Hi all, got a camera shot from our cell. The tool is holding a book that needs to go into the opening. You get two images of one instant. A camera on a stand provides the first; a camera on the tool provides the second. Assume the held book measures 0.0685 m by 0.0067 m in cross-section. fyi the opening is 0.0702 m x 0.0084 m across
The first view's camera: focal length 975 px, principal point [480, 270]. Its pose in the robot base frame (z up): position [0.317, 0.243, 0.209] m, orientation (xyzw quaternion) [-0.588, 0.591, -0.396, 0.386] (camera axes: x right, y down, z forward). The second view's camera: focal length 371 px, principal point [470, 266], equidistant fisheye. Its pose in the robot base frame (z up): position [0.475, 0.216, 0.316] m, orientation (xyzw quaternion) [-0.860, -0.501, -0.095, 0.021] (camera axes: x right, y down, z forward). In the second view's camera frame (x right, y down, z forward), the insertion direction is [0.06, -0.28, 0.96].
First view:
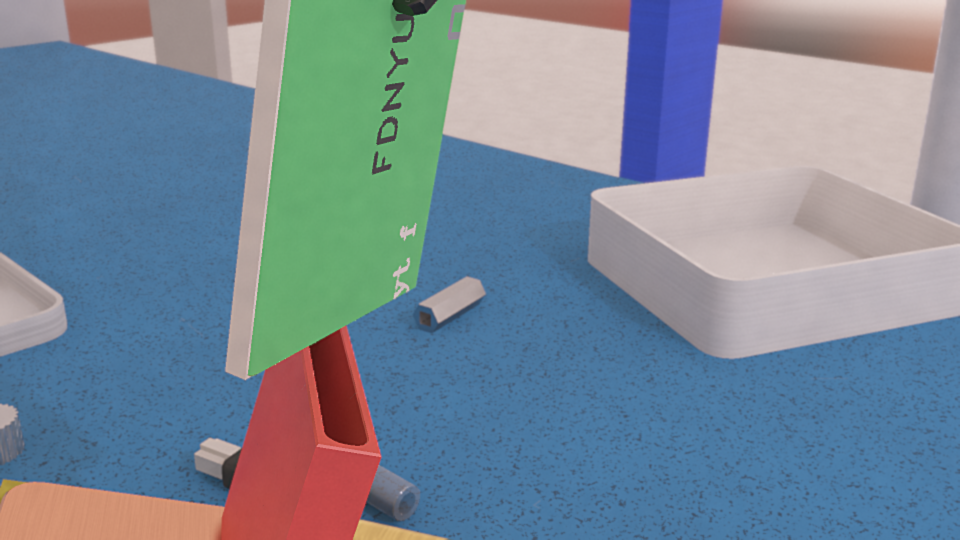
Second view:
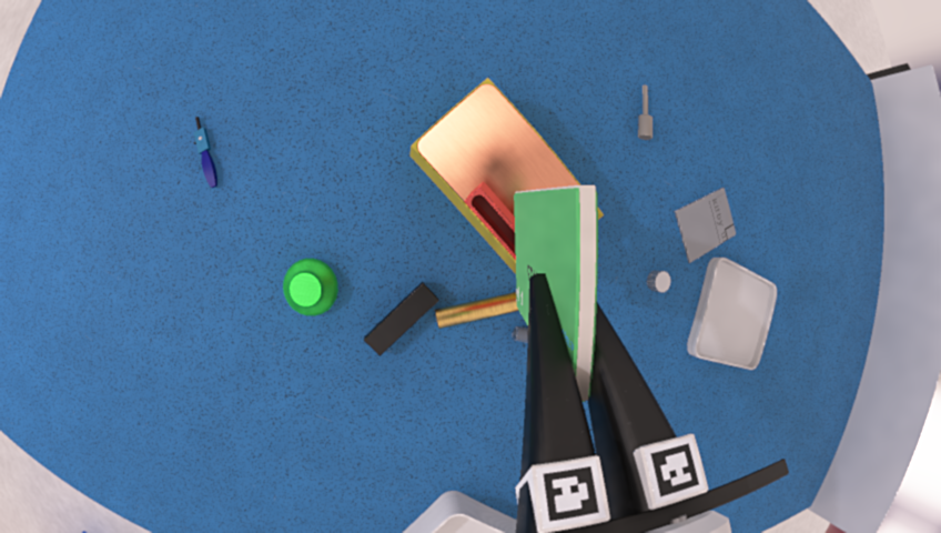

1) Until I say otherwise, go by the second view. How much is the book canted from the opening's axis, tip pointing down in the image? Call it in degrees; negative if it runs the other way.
6

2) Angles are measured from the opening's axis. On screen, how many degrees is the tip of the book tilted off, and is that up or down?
6°, down

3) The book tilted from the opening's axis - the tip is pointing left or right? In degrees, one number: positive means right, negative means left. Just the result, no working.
-6

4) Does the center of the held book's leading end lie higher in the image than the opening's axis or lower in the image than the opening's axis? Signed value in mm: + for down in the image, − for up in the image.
4.2

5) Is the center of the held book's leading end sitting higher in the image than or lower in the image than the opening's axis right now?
lower

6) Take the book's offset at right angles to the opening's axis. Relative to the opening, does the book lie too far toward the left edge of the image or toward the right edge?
It lies too far toward the right edge.

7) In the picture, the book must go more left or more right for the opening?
More left

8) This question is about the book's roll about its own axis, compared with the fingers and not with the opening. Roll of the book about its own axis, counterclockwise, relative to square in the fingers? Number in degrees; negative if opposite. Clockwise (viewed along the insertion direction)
0

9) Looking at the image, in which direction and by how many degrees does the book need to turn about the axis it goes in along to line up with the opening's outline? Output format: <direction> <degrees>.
counterclockwise 39

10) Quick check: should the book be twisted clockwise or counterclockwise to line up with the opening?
counterclockwise
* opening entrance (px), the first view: [329, 357]
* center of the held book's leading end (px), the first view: [333, 323]
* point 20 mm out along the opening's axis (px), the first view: [355, 275]
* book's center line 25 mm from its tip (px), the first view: [348, 217]
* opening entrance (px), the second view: [514, 242]
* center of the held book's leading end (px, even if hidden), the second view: [521, 251]
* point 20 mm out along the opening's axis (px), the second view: [516, 250]
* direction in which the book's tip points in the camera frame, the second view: [-0.05, -0.18, 0.98]
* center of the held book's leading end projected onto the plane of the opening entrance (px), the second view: [520, 249]
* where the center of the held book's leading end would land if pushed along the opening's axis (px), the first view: [326, 345]
